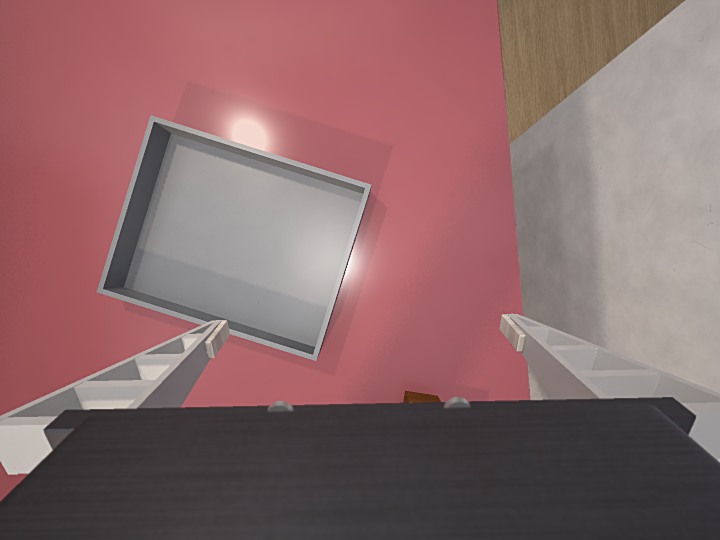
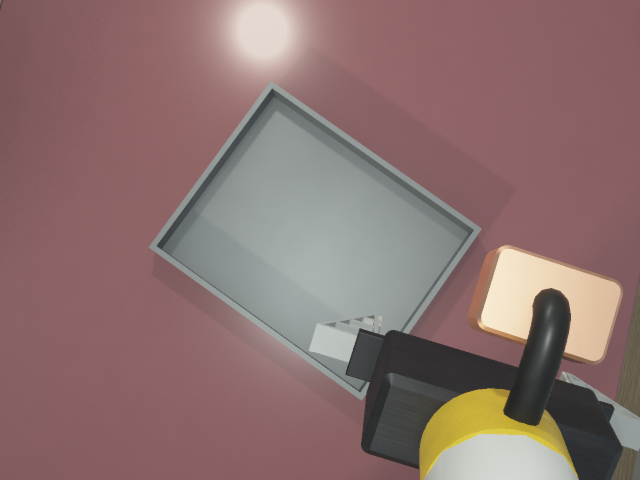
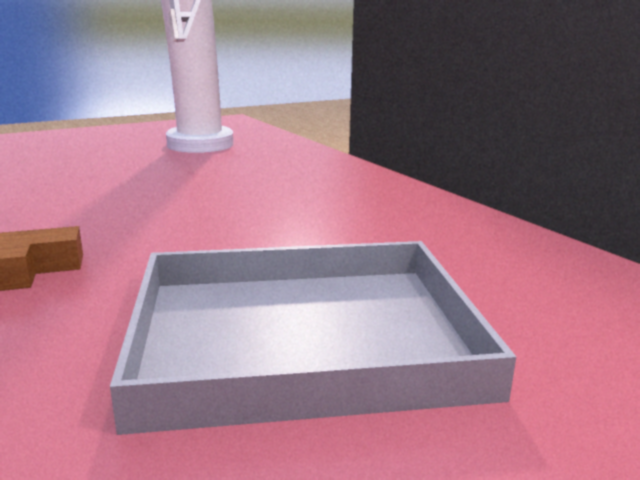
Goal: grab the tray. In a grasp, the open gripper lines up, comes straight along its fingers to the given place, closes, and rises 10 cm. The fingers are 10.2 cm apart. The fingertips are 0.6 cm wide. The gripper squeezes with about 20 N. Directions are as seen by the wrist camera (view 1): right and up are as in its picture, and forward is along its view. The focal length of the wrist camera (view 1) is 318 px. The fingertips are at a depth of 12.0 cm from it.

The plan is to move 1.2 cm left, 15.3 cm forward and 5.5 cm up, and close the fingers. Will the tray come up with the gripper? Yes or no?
Yes

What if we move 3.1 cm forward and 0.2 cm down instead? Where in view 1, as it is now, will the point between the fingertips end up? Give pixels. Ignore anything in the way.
(363, 317)

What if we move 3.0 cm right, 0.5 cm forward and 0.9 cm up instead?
(440, 299)

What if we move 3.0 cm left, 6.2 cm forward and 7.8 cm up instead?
(310, 169)

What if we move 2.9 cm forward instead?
(363, 313)

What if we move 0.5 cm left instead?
(350, 324)

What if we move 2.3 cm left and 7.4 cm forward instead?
(325, 303)

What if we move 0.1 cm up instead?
(364, 321)

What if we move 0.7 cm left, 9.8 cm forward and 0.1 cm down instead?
(352, 301)
